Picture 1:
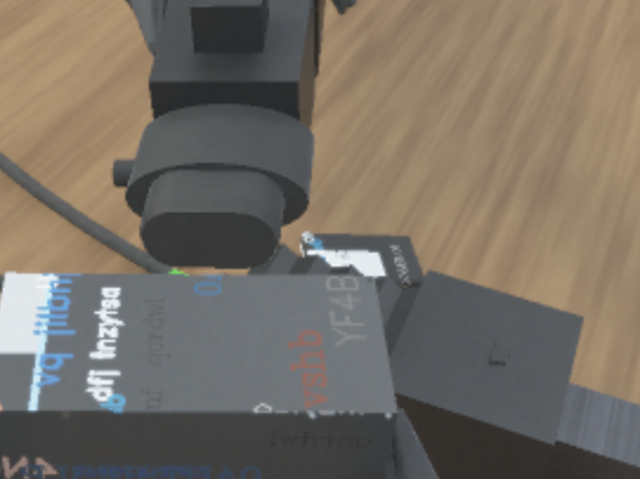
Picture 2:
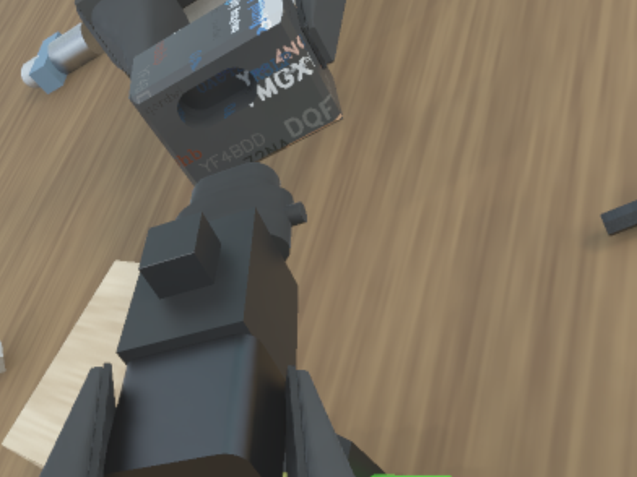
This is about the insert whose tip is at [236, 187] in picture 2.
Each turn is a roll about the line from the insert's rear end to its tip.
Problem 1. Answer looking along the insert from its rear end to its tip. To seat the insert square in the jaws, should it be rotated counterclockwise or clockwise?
clockwise

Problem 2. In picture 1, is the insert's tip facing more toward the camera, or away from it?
toward

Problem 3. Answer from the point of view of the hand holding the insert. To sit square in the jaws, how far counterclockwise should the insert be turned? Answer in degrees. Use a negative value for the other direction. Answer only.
-27

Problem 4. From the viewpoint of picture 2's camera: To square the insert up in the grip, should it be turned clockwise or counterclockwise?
clockwise
